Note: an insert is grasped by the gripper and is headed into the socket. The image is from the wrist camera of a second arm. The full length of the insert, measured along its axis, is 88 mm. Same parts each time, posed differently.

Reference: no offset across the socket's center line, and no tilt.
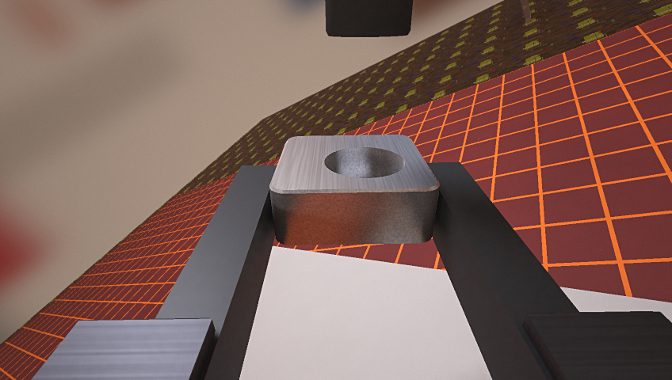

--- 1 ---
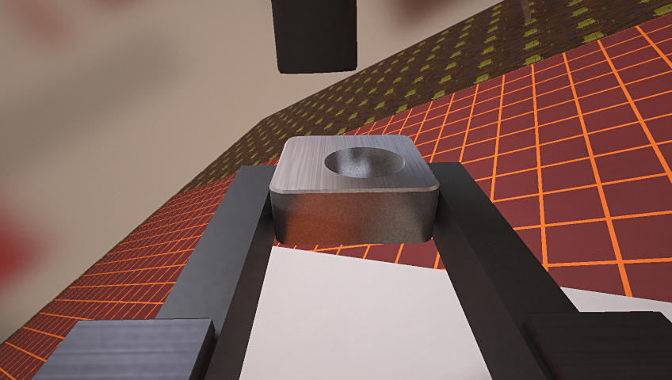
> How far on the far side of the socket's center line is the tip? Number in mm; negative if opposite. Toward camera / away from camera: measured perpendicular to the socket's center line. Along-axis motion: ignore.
0.7
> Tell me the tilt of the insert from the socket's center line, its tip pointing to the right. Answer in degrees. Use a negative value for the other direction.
1.4
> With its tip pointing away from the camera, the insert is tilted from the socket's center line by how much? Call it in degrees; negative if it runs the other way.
-5.4
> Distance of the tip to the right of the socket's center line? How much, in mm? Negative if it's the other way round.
-14.4
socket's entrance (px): (364, 160)

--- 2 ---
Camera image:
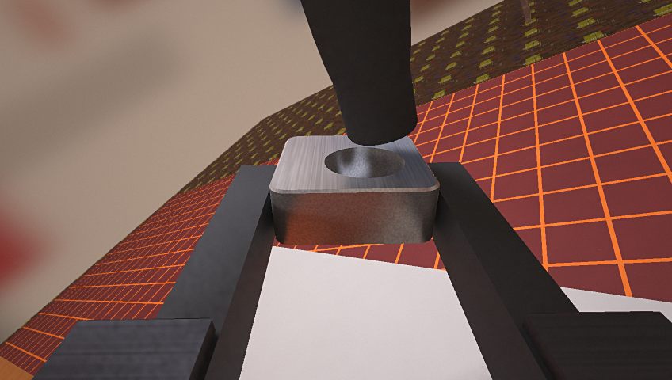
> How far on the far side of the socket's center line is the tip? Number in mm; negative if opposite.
4.9
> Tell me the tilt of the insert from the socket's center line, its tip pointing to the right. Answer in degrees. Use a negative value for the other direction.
13.5
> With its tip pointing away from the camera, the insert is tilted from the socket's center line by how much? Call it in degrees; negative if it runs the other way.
6.4
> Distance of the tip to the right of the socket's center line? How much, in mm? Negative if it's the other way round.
5.5
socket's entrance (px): (364, 160)

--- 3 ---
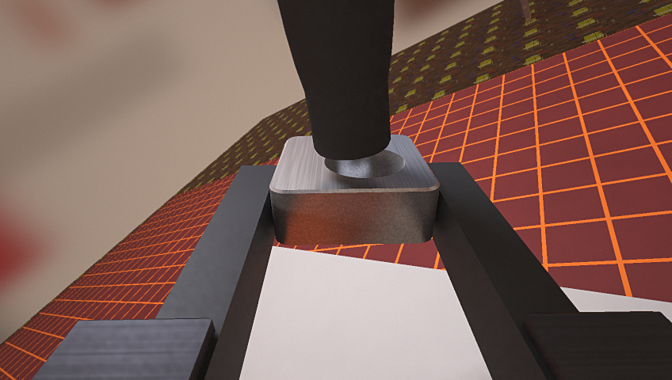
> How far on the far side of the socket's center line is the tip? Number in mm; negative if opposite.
-6.3
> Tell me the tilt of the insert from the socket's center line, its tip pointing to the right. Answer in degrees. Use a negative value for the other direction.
6.3
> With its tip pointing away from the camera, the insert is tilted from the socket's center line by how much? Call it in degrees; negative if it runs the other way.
3.1
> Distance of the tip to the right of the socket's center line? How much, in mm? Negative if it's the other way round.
-3.9
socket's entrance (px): (364, 160)
